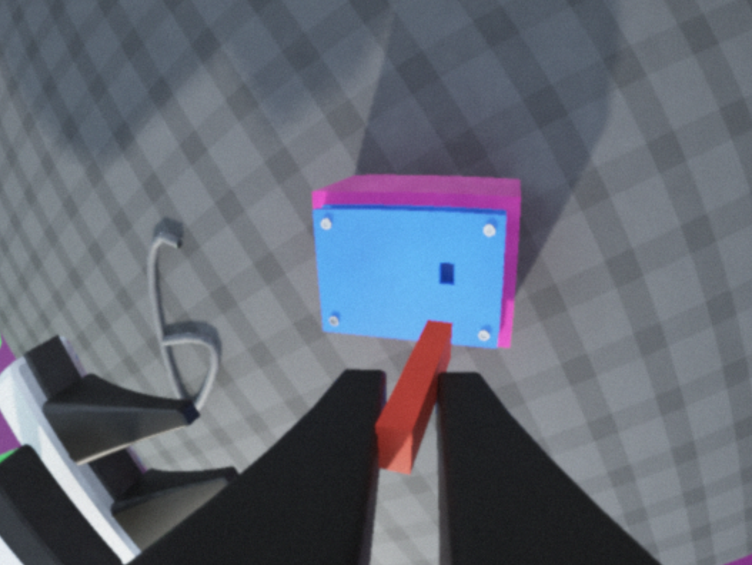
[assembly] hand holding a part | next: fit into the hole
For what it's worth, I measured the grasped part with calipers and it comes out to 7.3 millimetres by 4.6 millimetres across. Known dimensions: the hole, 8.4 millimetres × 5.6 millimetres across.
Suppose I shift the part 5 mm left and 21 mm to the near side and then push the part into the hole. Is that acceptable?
Not yet. That move goes the wrong way. Move the part 5 mm left and 21 mm to the far side. Then slide it straight in.

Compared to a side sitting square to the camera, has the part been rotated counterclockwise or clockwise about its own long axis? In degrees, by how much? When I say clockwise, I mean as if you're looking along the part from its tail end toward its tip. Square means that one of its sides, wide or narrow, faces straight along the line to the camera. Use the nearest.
counterclockwise, 17°
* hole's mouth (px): [446, 273]
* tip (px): [439, 339]
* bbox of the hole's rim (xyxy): [439, 262, 454, 284]
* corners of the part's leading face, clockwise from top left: [427, 319], [452, 322], [450, 358], [426, 355]
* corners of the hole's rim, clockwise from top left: [439, 262], [454, 263], [454, 284], [439, 283]
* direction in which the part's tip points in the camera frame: [0.30, -0.43, 0.85]
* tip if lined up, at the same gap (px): [380, 410]
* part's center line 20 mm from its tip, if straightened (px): [414, 402]
